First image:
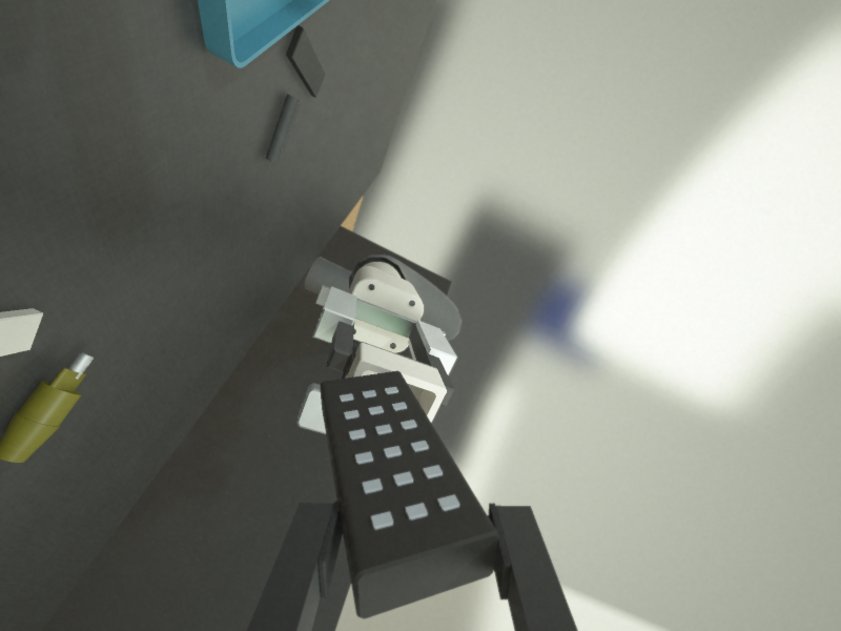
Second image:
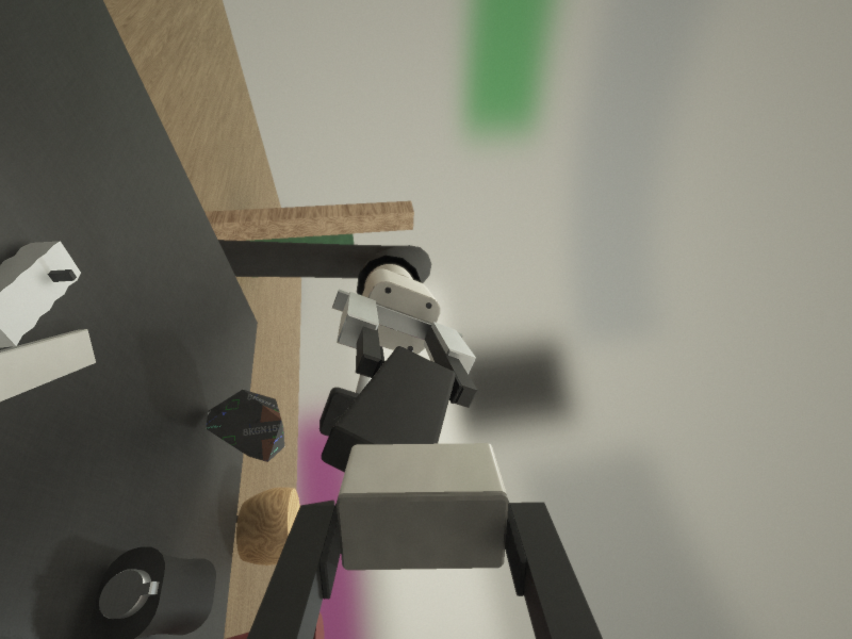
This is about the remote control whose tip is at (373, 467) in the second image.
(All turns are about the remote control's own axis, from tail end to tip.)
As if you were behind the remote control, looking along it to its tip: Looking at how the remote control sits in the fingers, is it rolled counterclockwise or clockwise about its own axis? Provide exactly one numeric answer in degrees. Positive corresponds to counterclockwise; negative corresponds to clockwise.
0
